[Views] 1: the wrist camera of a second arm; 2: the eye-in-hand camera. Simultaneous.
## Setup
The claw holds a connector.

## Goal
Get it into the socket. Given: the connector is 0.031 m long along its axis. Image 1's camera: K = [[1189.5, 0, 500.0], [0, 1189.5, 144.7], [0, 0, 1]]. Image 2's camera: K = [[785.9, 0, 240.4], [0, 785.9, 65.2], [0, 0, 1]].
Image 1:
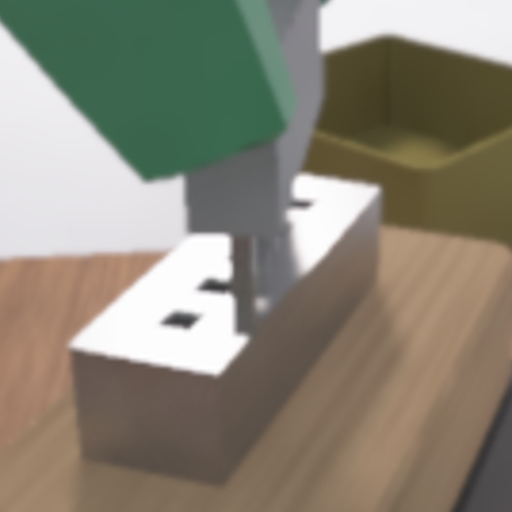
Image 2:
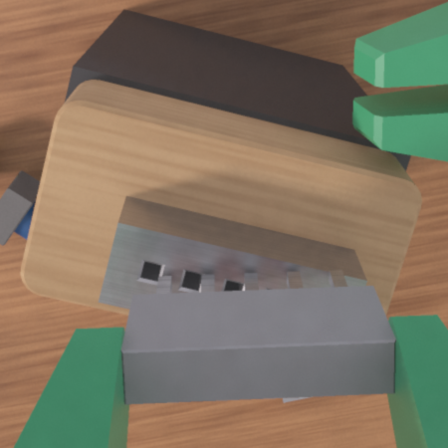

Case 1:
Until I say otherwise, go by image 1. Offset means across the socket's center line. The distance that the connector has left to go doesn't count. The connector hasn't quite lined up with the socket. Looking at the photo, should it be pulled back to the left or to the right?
It should be pulled back to the left.
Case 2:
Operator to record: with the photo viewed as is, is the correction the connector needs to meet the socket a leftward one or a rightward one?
Leftward
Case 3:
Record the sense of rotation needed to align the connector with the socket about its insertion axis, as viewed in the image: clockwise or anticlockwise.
clockwise
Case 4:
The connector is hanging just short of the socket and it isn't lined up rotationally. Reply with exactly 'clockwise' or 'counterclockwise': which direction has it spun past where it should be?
counterclockwise
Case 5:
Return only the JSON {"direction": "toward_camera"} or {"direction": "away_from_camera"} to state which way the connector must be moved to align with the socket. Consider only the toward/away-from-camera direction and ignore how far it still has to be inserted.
{"direction": "away_from_camera"}
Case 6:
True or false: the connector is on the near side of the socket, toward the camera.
True
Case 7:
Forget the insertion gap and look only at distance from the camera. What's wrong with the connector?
Too close to the camera.
